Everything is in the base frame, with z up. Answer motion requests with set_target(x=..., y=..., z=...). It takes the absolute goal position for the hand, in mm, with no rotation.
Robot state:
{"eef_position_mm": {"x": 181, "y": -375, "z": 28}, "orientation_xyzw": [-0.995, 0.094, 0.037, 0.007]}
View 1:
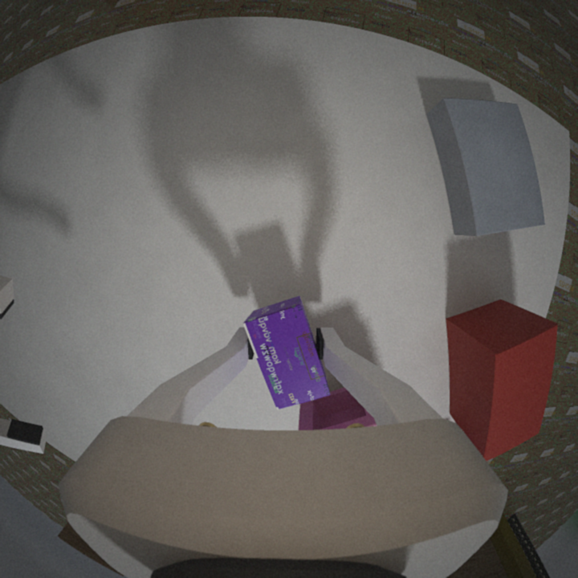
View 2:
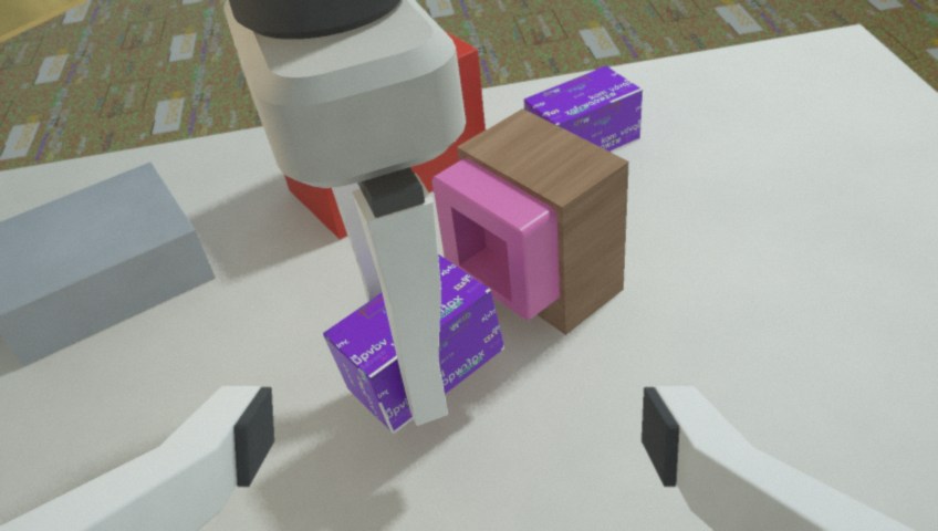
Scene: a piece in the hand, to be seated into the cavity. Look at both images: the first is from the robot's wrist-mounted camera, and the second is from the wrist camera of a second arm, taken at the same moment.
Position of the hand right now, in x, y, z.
{"x": 181, "y": -375, "z": 28}
